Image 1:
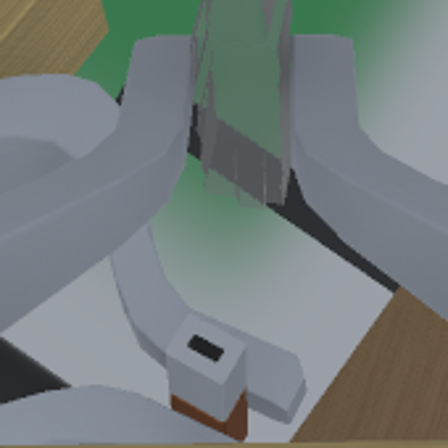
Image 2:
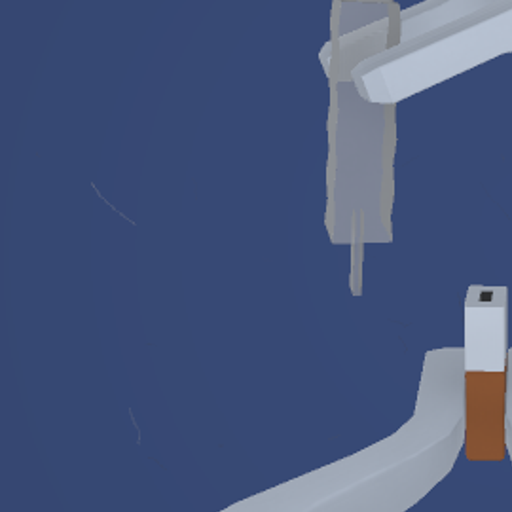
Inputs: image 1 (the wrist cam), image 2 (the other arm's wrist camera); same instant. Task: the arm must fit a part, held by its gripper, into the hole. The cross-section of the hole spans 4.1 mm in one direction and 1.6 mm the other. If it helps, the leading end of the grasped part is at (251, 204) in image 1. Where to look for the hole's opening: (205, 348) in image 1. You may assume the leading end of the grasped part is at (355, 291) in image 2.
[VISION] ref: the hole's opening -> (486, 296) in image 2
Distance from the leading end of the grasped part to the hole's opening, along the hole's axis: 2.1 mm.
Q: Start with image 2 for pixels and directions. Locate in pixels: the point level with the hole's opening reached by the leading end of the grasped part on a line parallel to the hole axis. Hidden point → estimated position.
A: (356, 305)
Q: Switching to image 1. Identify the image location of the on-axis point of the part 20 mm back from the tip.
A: (246, 118)
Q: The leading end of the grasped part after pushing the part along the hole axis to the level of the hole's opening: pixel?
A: (251, 213)
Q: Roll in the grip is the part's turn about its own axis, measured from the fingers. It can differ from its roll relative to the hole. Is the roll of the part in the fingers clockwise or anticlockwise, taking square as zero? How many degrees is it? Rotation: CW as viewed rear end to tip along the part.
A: 9.5° clockwise
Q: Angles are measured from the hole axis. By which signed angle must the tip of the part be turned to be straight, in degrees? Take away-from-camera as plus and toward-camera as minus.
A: -3.5°
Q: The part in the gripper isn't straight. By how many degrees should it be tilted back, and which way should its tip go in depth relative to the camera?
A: 3.5°, tip toward the camera
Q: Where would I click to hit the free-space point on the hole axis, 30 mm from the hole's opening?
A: (197, 206)
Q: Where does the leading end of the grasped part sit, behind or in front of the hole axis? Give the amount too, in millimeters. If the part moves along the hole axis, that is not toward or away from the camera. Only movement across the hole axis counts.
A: 17.2 mm behind
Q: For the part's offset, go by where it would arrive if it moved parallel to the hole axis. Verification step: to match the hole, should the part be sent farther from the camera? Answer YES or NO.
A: NO
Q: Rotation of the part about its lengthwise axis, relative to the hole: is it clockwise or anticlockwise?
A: Anticlockwise
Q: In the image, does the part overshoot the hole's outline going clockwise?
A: No.
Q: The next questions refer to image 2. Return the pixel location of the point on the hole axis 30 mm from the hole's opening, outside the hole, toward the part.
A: (484, 89)
